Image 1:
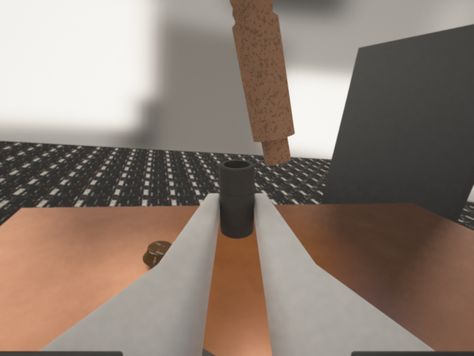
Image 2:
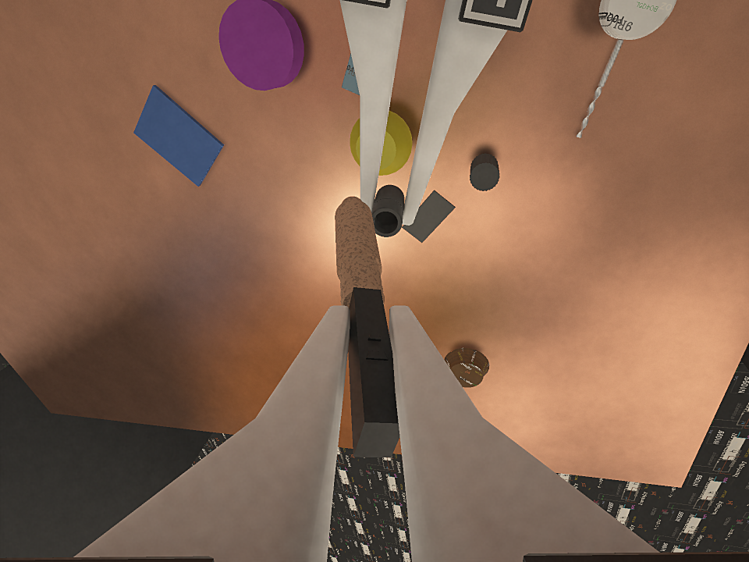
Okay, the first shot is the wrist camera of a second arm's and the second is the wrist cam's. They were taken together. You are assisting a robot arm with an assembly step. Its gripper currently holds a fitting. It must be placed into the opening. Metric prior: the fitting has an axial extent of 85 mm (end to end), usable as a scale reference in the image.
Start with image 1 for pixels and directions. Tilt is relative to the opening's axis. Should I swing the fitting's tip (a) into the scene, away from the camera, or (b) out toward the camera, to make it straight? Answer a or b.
a
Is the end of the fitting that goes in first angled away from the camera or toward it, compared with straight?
toward
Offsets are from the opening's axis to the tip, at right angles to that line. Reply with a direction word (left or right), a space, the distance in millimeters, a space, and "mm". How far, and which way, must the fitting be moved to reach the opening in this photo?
left 13 mm
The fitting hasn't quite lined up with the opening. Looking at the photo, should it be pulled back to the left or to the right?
It should be pulled back to the left.
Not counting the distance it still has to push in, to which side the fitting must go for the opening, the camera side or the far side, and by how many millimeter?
To the far side, 4 mm.
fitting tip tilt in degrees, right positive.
12
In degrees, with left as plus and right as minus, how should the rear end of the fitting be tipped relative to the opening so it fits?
-12°
